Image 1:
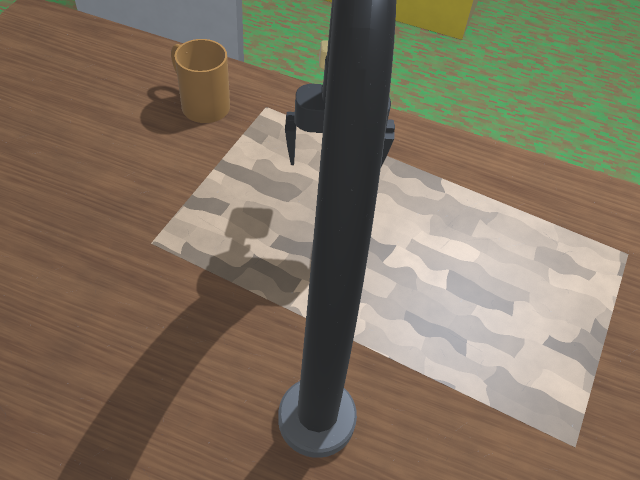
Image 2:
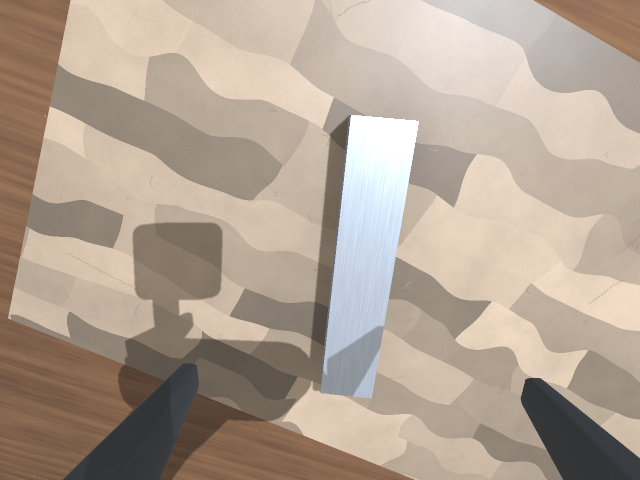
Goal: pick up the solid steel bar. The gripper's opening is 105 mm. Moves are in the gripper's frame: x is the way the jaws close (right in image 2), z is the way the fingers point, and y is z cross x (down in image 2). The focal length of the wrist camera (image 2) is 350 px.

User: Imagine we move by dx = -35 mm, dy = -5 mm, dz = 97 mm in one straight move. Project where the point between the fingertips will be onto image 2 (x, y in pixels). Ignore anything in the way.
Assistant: (288, 253)

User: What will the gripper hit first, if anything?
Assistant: The solid steel bar

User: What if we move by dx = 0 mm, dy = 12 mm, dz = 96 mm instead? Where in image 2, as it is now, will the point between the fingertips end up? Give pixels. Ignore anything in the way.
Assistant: (346, 284)

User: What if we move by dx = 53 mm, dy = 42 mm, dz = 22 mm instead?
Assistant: (475, 431)

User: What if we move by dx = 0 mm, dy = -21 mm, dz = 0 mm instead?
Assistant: (361, 326)

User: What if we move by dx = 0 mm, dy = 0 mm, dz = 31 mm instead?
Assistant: (353, 327)

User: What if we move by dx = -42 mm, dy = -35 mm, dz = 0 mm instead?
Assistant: (221, 279)

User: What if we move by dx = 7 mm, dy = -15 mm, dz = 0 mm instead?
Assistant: (382, 344)

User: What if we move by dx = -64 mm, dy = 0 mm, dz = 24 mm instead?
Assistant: (192, 332)
